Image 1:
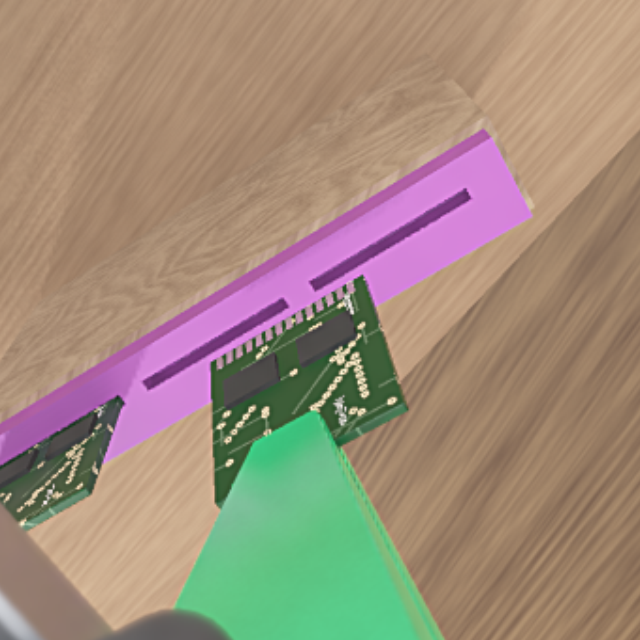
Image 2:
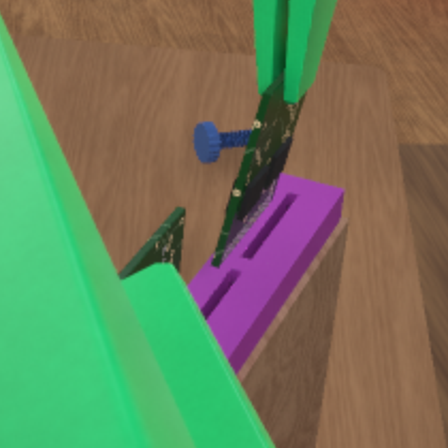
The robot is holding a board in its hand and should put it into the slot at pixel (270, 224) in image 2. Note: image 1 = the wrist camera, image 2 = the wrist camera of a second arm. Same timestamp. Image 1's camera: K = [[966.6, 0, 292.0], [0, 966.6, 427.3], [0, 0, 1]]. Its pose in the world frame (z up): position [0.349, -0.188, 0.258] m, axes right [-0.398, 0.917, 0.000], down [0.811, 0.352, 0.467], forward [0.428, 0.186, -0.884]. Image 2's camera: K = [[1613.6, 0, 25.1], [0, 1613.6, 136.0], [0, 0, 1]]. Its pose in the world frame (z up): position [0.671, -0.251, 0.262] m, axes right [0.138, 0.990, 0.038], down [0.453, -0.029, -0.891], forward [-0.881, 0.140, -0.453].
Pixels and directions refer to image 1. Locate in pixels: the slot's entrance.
[388, 241]
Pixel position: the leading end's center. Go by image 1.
[287, 322]
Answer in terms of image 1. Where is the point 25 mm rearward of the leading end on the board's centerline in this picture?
[300, 404]
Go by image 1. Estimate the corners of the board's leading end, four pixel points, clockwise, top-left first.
[210, 361], [362, 273], [367, 280], [215, 368]
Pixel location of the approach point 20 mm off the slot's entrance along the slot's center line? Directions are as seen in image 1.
[400, 279]
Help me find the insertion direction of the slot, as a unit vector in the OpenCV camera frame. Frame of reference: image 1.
[0.00, -0.47, 0.88]
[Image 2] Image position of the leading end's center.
[242, 232]
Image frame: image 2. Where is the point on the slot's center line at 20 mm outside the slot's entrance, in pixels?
[281, 139]
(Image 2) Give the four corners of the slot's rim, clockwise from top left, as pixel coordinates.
[289, 191], [298, 194], [250, 259], [240, 256]
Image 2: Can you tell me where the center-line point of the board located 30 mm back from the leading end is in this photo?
[282, 102]
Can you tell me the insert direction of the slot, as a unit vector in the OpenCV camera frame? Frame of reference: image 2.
[-0.04, 0.89, 0.45]
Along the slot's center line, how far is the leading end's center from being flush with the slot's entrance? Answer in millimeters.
9 mm
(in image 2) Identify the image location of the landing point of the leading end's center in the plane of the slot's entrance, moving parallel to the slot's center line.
[237, 270]
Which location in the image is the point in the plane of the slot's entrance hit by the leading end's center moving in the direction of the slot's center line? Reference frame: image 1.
[287, 303]
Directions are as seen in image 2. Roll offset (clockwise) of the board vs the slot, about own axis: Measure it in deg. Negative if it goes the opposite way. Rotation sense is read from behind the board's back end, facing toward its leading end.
1
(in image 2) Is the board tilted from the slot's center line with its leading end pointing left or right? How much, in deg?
left, 9 deg
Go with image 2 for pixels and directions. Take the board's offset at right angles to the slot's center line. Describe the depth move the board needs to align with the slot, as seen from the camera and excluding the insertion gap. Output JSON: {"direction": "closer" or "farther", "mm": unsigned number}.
{"direction": "farther", "mm": 20}
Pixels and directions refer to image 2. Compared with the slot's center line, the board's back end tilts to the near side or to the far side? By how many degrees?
near side, 3 deg
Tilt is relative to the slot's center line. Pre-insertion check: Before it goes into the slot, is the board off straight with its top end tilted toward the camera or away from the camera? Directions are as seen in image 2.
Its top end is tilted 3° toward the camera.
